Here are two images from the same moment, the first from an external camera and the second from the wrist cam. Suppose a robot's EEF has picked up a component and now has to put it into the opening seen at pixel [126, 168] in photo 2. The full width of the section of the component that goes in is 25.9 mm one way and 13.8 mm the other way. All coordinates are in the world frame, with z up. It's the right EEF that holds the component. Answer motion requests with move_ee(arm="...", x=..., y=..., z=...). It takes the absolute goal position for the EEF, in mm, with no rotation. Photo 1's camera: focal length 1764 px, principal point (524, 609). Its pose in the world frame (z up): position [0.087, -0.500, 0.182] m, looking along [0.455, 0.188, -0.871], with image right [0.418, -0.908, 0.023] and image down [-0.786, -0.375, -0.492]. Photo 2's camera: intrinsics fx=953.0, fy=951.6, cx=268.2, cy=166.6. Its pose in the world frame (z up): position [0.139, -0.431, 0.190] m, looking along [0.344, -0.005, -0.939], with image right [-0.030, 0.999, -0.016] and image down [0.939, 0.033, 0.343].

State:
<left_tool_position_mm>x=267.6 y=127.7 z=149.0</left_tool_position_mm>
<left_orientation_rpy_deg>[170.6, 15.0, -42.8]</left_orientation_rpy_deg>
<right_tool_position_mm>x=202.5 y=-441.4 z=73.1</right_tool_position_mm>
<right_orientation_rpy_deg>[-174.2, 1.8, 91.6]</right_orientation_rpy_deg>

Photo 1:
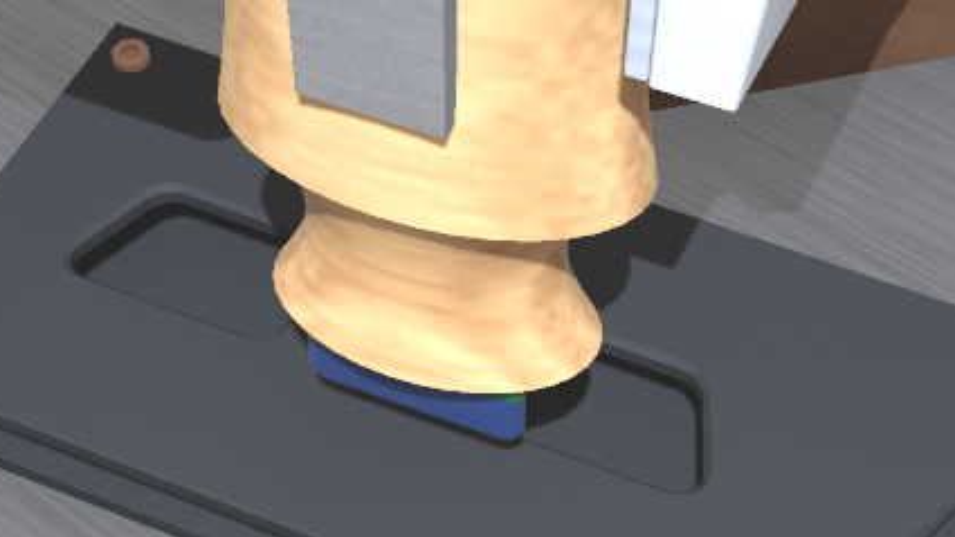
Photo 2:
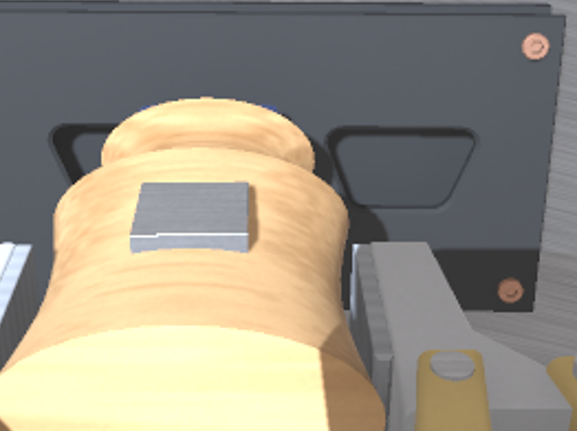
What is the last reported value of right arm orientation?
[-174.2, 1.8, 91.6]

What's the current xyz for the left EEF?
x=267.6 y=127.7 z=149.0

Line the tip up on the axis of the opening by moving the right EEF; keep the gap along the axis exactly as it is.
move_ee(arm="right", x=212.0, y=-458.4, z=73.1)
